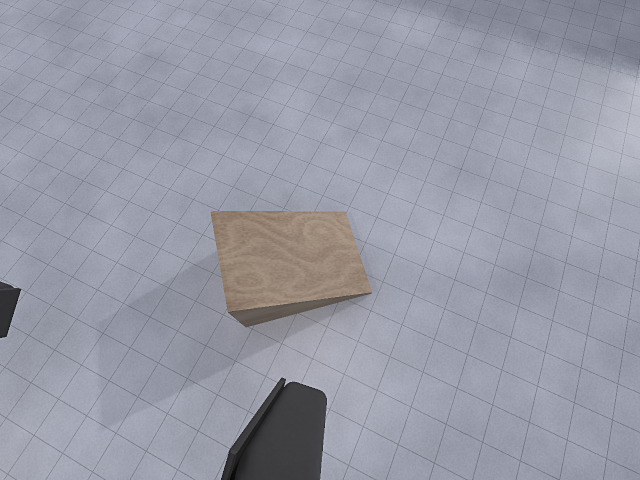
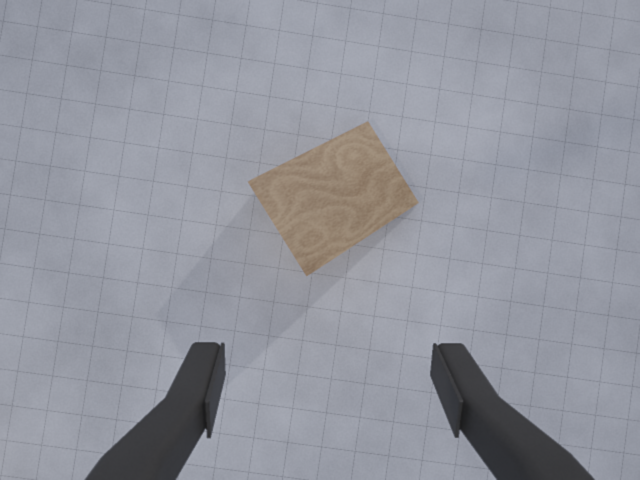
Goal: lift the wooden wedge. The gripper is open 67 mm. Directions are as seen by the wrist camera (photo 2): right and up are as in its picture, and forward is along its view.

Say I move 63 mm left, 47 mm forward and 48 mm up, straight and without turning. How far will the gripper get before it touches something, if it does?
All the way

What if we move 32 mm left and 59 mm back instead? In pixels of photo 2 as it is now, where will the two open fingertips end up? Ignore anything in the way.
(32, 417) and (341, 417)

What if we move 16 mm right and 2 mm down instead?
(276, 363) and (481, 364)
